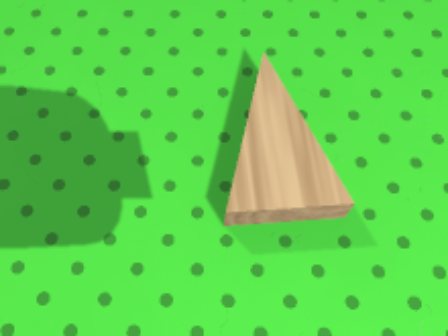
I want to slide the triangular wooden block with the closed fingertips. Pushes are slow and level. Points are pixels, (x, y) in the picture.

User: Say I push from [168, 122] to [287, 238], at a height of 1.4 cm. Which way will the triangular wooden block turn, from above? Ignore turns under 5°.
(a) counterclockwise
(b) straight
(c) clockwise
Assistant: a
